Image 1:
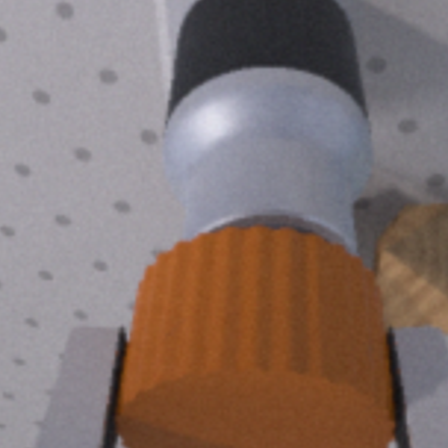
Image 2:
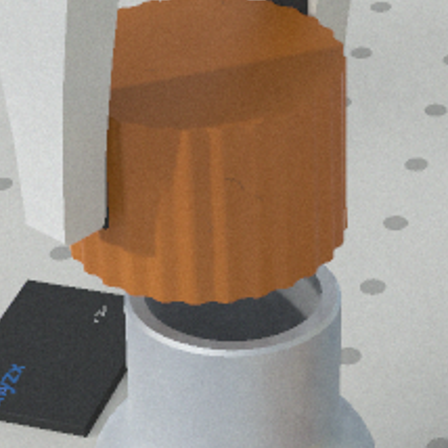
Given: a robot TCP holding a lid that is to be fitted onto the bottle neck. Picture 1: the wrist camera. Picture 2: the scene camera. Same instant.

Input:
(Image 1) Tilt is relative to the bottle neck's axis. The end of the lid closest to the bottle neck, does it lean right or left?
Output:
It leans right.
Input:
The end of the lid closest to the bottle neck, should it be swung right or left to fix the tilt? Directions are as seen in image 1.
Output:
It should be swung left.
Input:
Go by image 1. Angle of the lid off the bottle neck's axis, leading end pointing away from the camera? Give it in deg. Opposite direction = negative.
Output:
0.1
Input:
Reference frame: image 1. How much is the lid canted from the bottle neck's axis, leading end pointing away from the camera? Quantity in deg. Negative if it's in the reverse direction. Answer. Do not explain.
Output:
0.1
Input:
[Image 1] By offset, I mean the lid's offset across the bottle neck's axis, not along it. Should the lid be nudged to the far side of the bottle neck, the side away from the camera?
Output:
Yes
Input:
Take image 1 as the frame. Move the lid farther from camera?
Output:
Yes
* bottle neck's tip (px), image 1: [269, 271]
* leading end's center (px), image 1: [259, 305]
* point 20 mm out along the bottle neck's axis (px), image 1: [271, 385]
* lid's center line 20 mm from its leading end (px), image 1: [254, 430]
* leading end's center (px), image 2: [205, 225]
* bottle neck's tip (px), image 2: [232, 291]
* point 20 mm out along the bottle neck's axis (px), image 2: [230, 138]
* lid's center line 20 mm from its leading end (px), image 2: [199, 69]
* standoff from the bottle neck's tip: 8.5 mm
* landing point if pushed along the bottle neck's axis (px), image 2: [206, 288]
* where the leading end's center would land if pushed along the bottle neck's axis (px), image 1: [259, 259]
